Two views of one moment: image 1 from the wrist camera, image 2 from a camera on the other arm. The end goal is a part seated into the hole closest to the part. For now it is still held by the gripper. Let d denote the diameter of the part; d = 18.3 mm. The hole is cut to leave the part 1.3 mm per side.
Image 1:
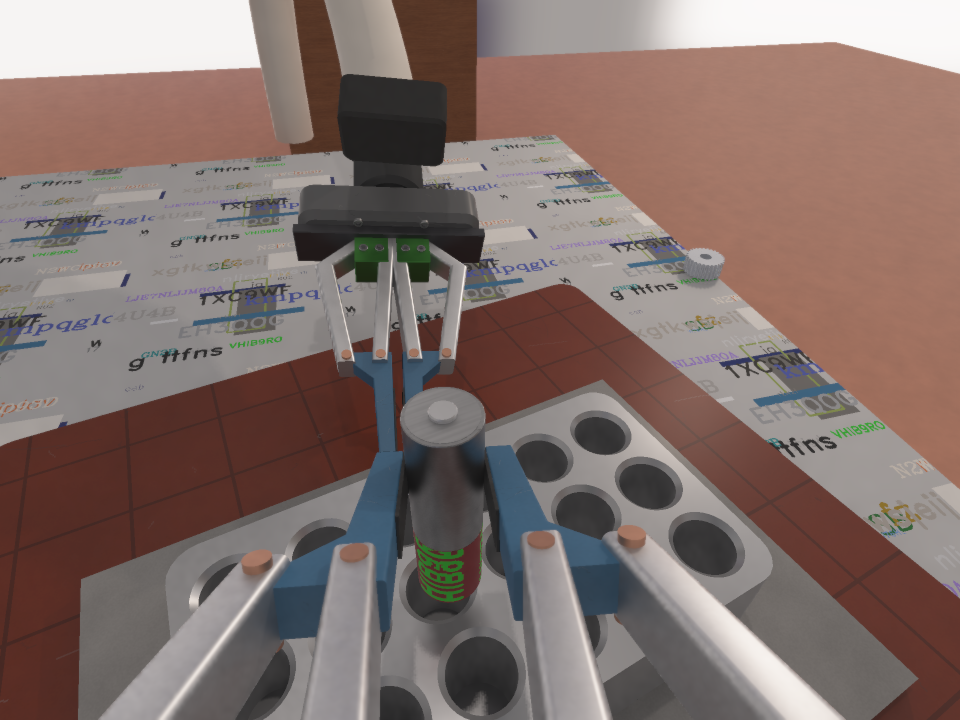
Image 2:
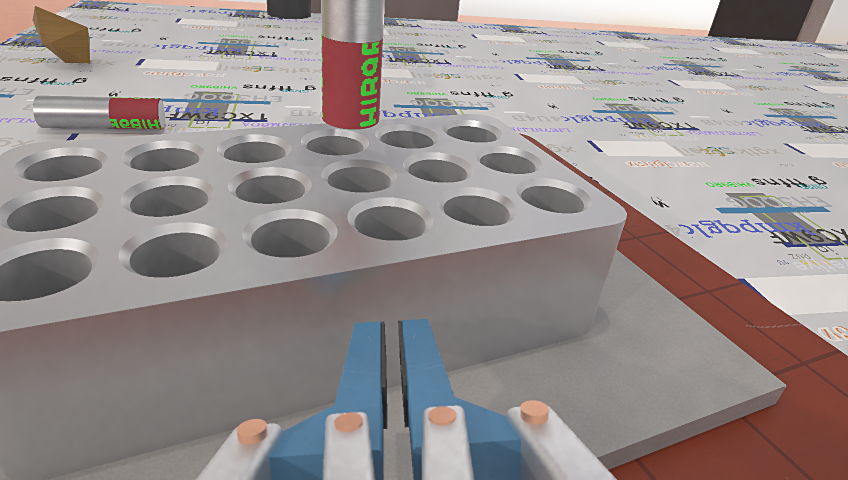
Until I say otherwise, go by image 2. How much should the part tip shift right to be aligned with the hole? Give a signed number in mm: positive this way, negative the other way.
3.3
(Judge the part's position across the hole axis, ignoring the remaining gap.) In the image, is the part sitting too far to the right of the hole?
No
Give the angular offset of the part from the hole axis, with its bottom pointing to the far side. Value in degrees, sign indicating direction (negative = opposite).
0
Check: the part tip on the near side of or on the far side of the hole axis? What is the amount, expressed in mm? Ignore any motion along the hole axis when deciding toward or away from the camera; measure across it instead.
5.9 mm to the far side
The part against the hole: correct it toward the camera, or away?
toward the camera
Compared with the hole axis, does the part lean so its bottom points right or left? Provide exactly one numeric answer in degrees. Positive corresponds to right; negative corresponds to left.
0
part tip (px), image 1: (450, 572)
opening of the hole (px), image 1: (438, 584)
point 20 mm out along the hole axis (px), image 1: (435, 550)
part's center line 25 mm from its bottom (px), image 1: (447, 522)
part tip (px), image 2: (350, 119)
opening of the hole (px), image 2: (359, 175)
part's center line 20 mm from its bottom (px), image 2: (351, 56)
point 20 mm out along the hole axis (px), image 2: (361, 116)
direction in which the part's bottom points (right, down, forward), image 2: [-0.09, 0.85, 0.52]
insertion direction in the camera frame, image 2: [-0.09, 0.85, 0.52]
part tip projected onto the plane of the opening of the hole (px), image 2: (349, 167)
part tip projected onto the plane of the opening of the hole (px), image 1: (451, 600)
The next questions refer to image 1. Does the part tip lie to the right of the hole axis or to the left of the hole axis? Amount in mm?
3.7 mm right
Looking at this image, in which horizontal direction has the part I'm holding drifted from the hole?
To the right.
